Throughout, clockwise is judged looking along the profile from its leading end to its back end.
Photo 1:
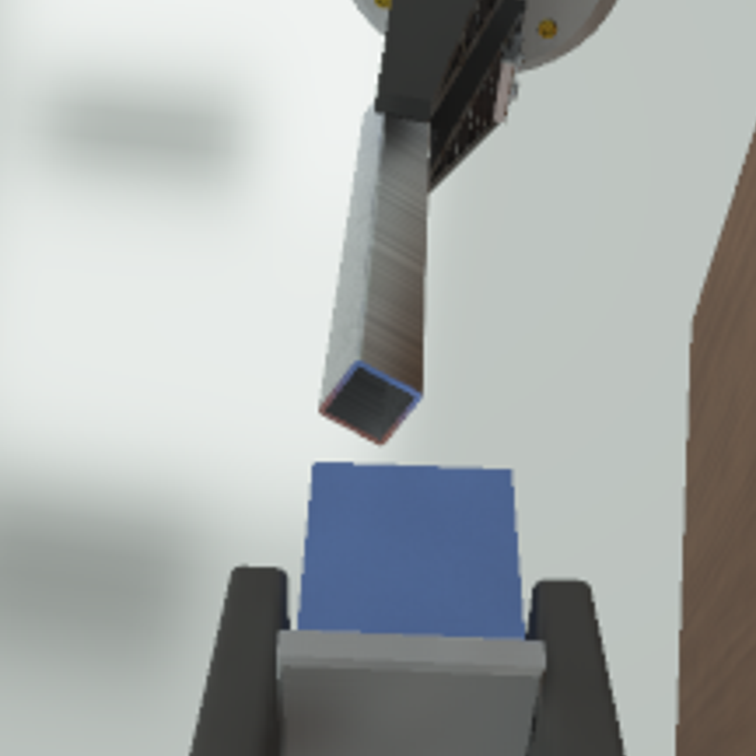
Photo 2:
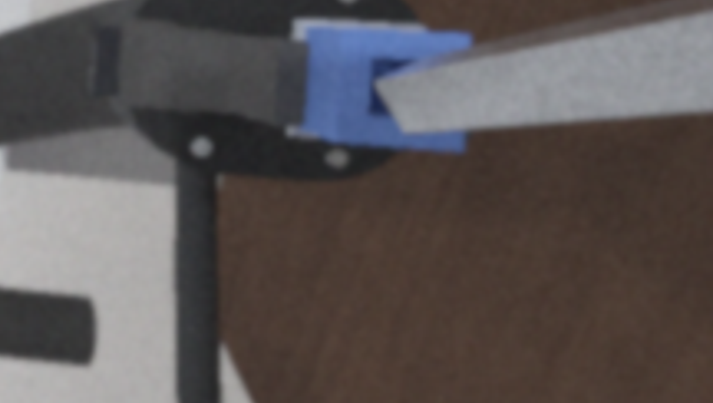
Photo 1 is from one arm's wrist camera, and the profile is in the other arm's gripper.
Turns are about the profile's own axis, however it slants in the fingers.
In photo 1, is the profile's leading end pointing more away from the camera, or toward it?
Toward

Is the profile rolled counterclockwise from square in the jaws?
No
